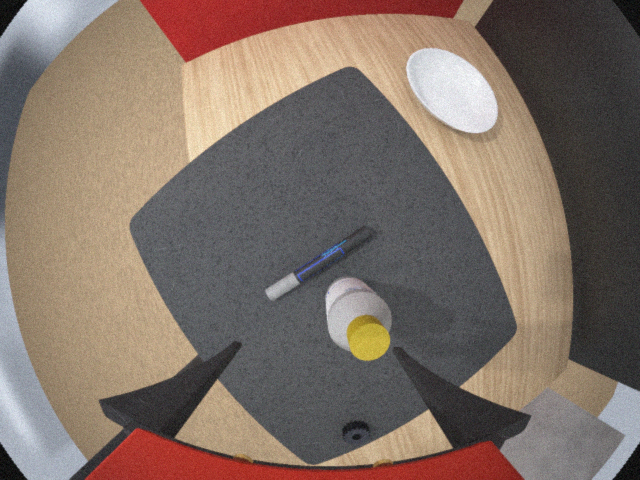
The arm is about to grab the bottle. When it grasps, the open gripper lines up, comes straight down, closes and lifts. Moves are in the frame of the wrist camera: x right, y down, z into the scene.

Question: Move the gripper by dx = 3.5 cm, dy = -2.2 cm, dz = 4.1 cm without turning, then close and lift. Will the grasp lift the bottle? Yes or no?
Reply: No
